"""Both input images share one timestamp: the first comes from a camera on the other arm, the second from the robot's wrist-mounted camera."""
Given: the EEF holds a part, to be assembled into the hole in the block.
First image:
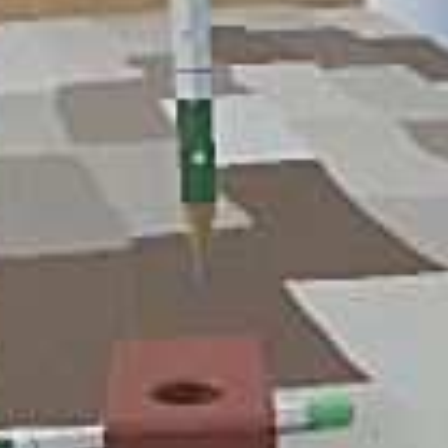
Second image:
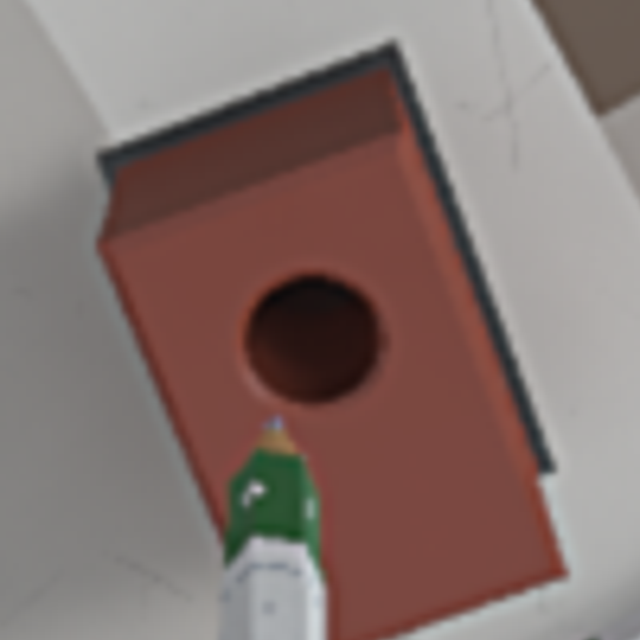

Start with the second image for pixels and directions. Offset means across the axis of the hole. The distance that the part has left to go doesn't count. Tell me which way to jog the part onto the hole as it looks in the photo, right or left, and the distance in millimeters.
Right, 4.0 millimeters
